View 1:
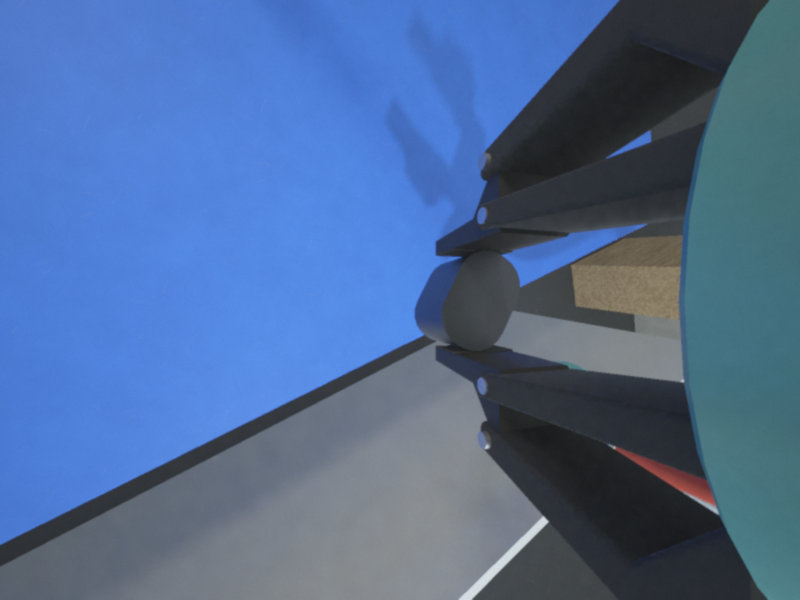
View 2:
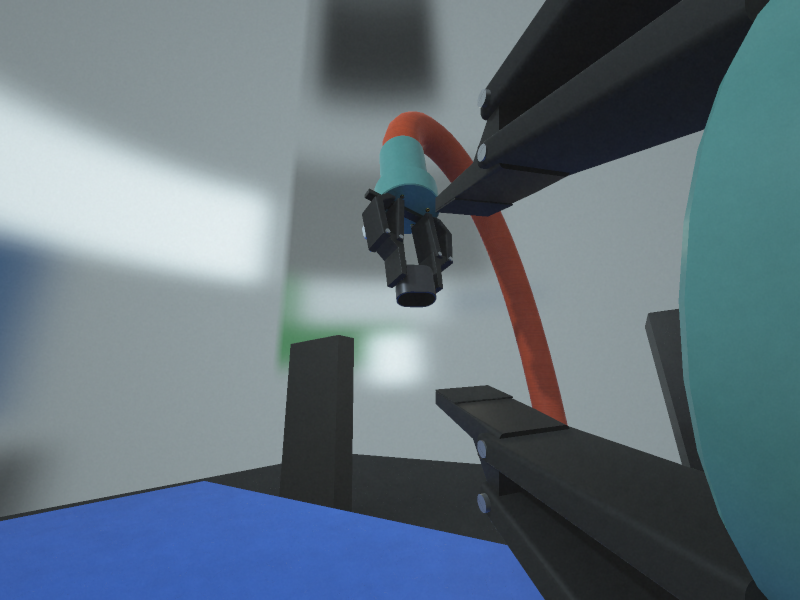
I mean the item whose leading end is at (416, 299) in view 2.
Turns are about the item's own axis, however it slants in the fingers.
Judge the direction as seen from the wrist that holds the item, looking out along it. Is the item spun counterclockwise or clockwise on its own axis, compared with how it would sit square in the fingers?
Clockwise
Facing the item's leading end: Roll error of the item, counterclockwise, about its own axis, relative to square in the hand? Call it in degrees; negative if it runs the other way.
+27.9
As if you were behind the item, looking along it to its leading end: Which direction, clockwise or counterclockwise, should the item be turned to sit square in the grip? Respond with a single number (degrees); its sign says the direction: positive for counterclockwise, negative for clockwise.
+27.9
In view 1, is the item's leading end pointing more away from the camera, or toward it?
Away
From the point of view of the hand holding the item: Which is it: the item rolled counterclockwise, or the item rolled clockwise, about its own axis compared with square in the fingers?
Clockwise
